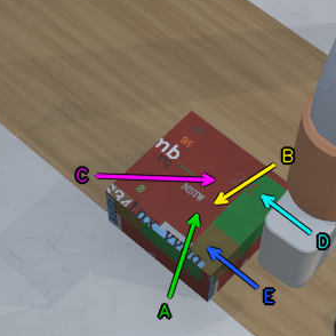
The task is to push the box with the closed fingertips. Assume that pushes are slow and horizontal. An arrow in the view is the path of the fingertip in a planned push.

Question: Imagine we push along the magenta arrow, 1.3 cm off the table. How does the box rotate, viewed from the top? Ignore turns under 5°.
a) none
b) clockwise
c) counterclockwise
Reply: b
